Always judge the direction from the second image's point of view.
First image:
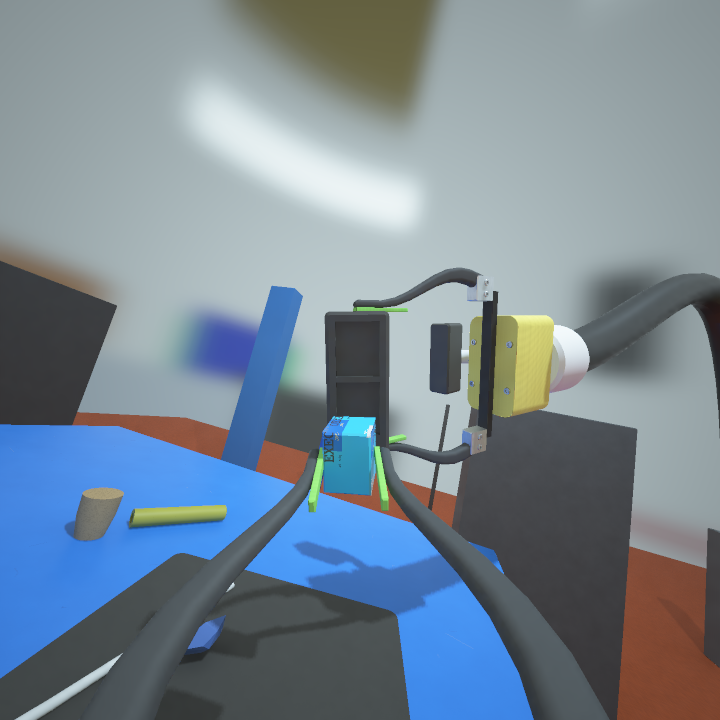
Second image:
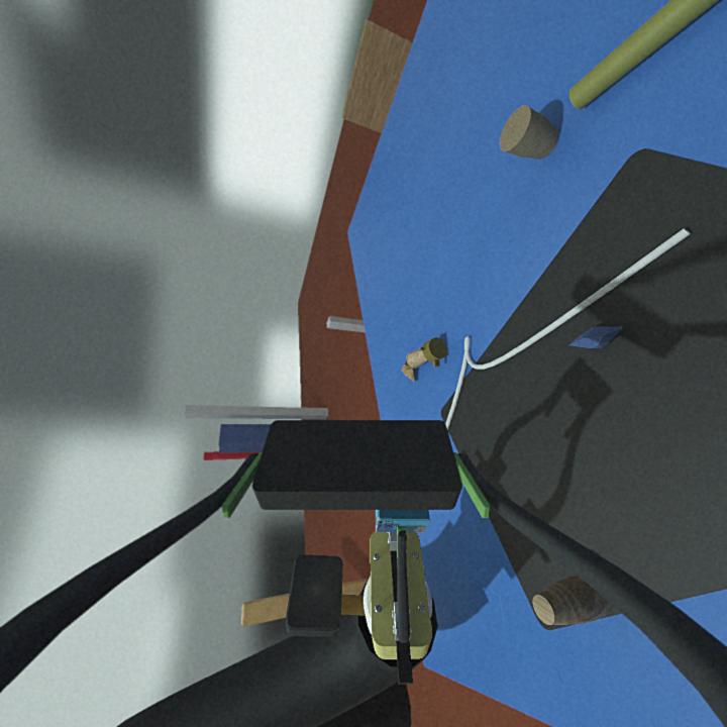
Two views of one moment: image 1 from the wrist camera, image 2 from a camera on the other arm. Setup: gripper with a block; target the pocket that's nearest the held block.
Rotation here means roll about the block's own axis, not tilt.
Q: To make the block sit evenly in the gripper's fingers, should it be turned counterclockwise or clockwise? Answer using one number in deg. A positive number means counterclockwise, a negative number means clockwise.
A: 0
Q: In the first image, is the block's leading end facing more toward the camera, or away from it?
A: Away
